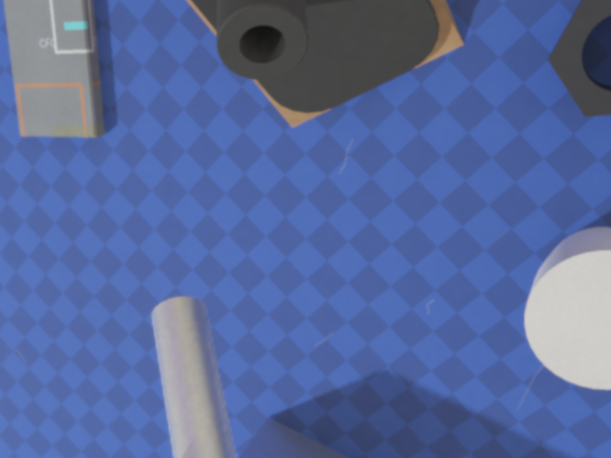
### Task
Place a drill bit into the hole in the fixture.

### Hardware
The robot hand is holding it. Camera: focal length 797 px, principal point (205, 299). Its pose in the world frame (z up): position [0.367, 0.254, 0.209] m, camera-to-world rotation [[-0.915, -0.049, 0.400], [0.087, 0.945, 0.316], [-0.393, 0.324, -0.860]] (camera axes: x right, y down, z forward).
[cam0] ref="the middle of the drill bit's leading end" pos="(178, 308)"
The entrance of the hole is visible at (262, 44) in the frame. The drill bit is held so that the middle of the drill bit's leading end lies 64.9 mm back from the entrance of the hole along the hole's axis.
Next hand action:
Swing the drill bit's back end 11 degrees to the left, pivoting on its leading end. Shift the drill bit 14 mm to the right and 1 mm further from the camera. Then push it straight in.
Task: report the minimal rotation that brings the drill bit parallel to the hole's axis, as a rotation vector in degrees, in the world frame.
[4, 9, -5]
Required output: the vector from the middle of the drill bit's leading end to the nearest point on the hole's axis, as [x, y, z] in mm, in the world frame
[-12.9, 2.1, -5.8]
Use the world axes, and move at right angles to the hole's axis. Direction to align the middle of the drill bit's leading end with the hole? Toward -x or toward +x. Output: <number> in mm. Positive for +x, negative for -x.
-13
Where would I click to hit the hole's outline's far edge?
(261, 63)
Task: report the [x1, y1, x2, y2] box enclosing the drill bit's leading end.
[156, 295, 200, 320]
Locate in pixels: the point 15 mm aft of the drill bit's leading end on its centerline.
(193, 393)
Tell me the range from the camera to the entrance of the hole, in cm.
16.9 cm
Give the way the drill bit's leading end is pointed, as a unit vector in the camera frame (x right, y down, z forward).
[-0.17, -0.82, 0.54]
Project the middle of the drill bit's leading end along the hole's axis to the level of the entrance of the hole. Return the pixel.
(191, 40)
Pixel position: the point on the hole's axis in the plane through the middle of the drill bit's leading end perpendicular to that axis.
(270, 312)
